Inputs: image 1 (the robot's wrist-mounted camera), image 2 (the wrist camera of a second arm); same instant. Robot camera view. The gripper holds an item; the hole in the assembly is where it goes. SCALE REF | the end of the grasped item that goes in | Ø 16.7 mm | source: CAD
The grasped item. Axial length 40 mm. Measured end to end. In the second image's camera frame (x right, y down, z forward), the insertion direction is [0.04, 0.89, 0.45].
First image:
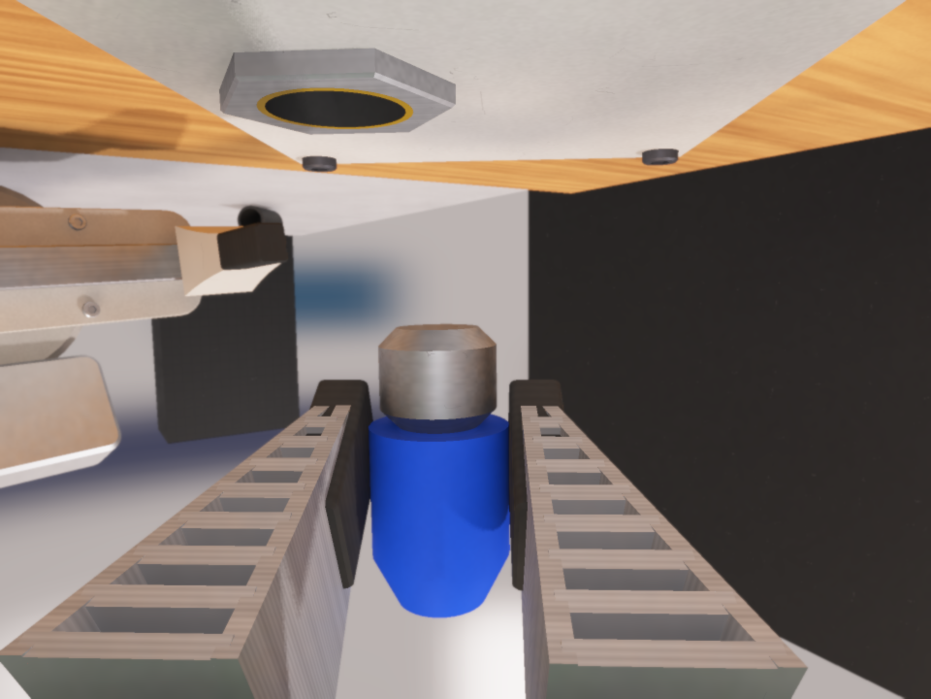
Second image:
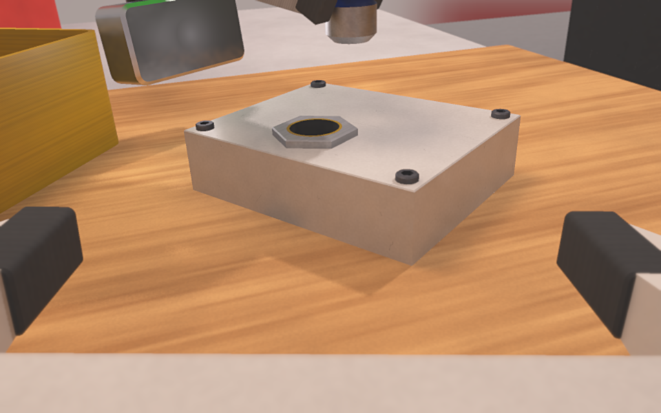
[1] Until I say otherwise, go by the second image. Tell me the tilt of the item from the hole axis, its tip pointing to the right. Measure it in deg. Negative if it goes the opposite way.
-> 0
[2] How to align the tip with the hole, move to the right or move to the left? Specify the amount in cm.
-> left, 1.34 cm
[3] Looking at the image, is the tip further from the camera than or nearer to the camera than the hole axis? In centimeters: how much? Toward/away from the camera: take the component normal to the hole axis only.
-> further, 0.41 cm
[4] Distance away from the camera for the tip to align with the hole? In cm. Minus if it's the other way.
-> -0.41
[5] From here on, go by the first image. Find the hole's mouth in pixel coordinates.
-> [336, 110]
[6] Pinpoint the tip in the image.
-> [437, 326]
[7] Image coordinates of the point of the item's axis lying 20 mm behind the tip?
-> [439, 464]
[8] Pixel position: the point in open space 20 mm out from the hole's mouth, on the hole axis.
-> [341, 271]
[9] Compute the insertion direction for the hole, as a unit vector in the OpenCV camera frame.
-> [-0.01, -0.99, -0.11]
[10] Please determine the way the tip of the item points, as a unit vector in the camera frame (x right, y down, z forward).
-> [-0.01, -0.99, -0.11]
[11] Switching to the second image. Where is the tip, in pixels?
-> [351, 40]
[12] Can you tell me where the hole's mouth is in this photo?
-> [314, 127]
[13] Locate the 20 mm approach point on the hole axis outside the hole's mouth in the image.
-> [311, 68]
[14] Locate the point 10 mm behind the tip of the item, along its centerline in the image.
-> [350, 8]
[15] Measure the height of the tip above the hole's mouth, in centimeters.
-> 2.77 cm
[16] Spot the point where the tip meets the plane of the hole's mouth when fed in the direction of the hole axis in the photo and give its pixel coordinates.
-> [352, 122]
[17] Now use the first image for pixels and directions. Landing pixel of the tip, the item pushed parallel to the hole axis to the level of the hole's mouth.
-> [434, 124]
